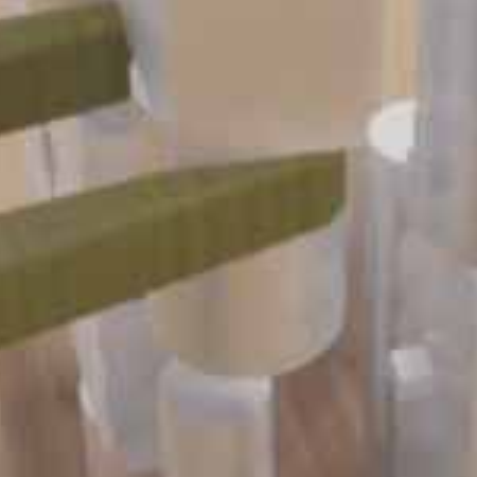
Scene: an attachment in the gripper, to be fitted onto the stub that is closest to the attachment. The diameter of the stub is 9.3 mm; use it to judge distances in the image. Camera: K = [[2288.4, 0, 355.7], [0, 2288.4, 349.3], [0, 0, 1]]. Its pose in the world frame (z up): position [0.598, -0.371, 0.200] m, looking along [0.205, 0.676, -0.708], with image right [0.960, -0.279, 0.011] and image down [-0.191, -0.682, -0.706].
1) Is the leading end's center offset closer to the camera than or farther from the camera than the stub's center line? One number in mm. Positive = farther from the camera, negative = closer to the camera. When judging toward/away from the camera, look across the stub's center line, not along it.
-0.5

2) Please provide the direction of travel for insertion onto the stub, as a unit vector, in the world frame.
[0.00, 0.00, -1.00]

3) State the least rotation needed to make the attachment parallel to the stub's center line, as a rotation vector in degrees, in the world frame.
[0, 0, 0]

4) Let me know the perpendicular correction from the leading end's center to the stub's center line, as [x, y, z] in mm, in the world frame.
[-2.6, 1.1, 0.0]

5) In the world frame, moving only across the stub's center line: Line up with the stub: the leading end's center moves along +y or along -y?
+y

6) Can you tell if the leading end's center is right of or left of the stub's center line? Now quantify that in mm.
right, 2.8 mm

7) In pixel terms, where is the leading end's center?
(246, 311)

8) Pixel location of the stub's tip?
(214, 383)

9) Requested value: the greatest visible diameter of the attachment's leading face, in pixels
196 px

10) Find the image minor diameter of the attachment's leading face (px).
136 px

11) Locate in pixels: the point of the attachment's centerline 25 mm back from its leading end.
(238, 60)

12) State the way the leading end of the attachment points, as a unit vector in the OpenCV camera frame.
[-0.01, 0.71, 0.71]

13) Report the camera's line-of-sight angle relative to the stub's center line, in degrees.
44°

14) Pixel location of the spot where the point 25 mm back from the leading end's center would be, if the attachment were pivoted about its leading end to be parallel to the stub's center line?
(238, 60)

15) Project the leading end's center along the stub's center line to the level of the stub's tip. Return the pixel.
(249, 386)

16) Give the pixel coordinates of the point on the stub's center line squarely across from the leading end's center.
(211, 308)

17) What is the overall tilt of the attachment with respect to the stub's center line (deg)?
0°
